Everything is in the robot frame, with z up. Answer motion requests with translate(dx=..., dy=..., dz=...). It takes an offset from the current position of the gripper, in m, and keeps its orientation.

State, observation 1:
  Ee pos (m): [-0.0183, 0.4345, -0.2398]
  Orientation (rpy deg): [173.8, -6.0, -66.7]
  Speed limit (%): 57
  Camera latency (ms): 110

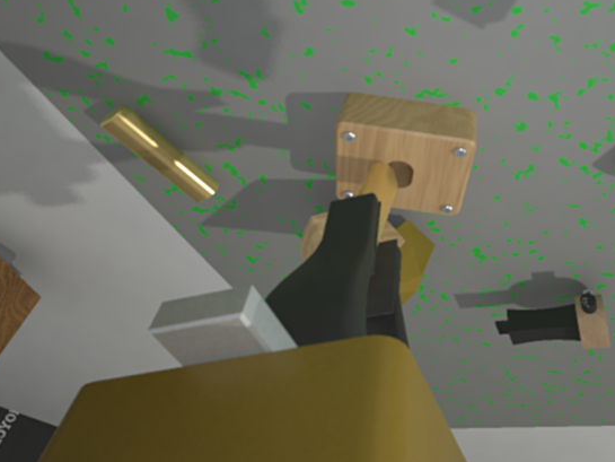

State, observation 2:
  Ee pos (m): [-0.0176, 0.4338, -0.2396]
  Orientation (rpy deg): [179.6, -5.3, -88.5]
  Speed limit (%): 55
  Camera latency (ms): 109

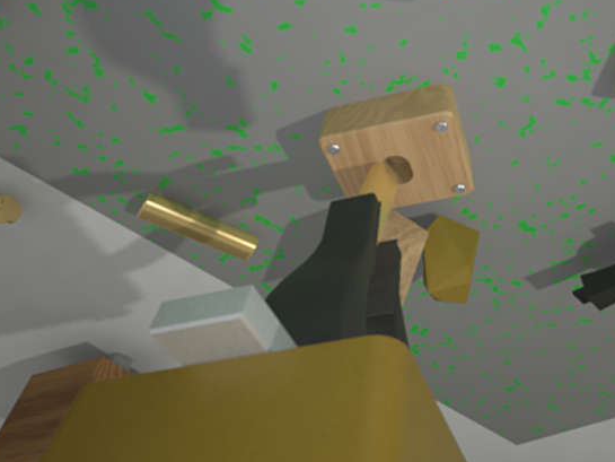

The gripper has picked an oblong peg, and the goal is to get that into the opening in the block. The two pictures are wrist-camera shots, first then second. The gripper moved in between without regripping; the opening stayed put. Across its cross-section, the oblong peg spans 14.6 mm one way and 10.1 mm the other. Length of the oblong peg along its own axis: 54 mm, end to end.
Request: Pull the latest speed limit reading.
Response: 55%
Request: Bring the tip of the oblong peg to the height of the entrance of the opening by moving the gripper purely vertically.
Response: translate(dx=0.0000, dy=0.0000, dz=-0.0025)
